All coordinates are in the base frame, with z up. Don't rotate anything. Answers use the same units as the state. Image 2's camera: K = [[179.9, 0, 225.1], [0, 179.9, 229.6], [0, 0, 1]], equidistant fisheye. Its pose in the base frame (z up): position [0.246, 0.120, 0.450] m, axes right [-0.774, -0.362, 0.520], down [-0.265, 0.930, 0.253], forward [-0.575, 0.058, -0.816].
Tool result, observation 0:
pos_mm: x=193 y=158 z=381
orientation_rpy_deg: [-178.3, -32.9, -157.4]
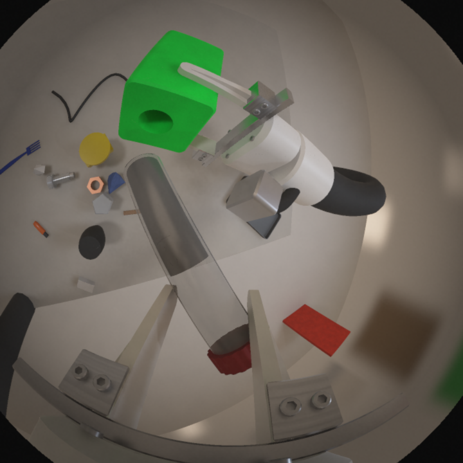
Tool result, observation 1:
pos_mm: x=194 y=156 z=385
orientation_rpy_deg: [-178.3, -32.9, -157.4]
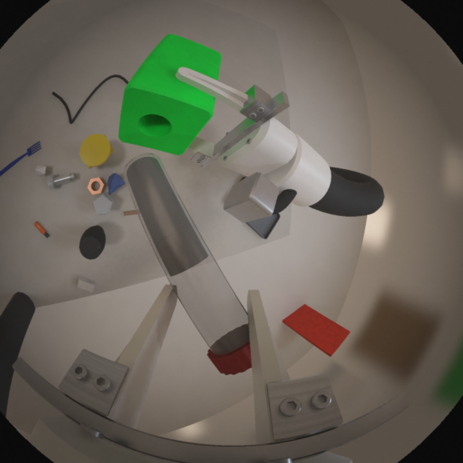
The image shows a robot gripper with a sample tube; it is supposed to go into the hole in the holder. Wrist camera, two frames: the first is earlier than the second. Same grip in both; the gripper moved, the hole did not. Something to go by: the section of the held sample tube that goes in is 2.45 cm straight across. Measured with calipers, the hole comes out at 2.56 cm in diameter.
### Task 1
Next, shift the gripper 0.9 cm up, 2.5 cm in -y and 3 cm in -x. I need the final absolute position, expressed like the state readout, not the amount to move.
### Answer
x=164 y=131 z=394
